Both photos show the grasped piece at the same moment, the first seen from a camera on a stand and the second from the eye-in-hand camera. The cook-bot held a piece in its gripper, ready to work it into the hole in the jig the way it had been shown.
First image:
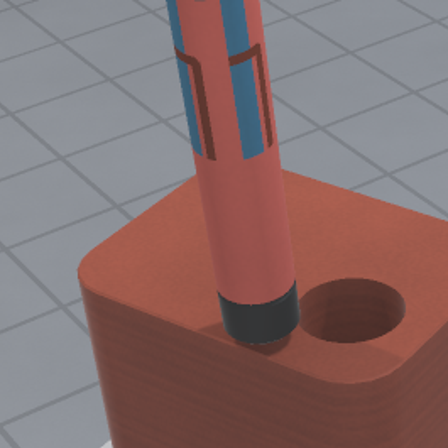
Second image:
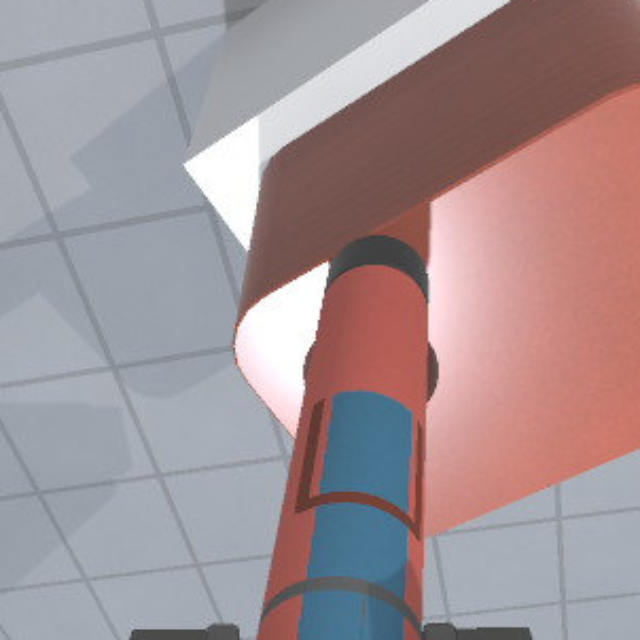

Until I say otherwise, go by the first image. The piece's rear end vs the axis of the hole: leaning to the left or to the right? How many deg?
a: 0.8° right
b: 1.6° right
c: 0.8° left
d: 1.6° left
d

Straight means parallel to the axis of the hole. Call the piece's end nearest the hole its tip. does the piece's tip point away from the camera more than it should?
yes

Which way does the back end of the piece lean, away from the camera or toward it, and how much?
Toward the camera, 4.2 degrees.

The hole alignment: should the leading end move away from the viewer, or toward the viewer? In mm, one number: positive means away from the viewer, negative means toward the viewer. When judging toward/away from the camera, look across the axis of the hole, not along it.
4.5

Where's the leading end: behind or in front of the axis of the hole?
in front

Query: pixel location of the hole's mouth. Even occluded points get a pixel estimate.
(350, 309)

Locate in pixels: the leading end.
(262, 322)

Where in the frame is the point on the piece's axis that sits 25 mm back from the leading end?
(242, 193)

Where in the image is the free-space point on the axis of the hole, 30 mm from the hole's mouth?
(339, 145)

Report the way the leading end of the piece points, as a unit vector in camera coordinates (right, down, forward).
[0.07, 0.68, 0.73]

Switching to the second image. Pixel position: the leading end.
(377, 280)

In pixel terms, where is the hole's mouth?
(370, 374)

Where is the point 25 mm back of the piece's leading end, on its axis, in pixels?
(366, 390)

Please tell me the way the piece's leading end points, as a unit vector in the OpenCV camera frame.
[0.08, -0.66, 0.74]

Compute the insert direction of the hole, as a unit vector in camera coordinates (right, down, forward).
[0.02, -0.70, 0.71]

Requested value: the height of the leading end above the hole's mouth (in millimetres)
2.0 mm

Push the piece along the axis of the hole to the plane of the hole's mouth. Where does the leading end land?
(377, 272)

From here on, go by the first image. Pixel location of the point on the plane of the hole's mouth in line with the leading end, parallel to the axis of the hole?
(263, 333)
